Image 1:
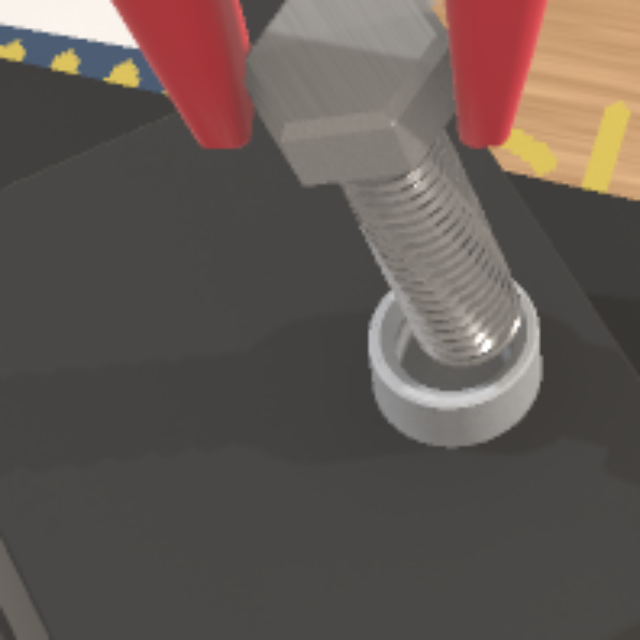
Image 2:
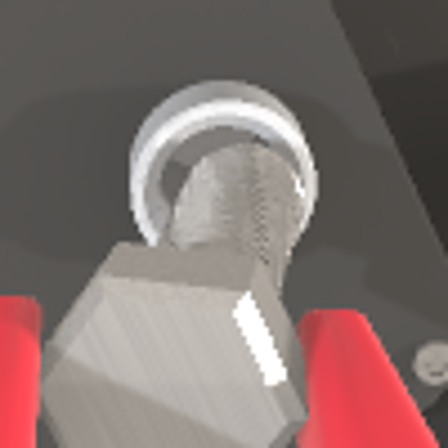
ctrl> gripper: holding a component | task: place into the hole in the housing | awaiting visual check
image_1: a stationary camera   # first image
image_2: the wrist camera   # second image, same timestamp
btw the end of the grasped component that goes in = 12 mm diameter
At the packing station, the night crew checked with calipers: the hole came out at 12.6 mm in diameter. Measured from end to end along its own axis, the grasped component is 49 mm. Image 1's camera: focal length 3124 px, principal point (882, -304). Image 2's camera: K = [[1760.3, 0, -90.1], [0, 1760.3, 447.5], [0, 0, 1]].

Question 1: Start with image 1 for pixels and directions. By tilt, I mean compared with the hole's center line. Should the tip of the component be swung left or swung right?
It should be swung left.
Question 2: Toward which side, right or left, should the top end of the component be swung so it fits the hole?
right
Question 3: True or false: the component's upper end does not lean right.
true
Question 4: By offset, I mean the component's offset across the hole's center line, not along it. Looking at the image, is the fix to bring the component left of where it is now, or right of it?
The fix is to bring it left.
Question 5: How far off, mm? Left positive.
-1.9 mm
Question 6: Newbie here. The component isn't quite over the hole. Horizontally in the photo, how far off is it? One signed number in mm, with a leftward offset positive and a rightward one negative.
-1.9 mm
